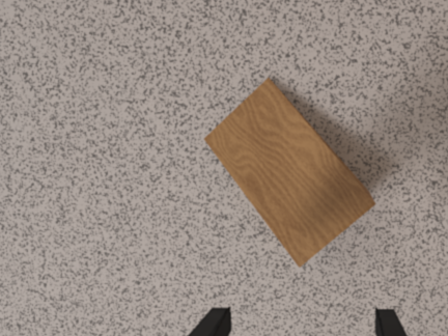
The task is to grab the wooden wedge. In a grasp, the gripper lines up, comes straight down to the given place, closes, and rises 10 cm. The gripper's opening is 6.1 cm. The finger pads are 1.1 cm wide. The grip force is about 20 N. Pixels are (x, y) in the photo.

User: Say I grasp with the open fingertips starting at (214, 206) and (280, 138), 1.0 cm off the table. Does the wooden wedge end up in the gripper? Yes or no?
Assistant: No
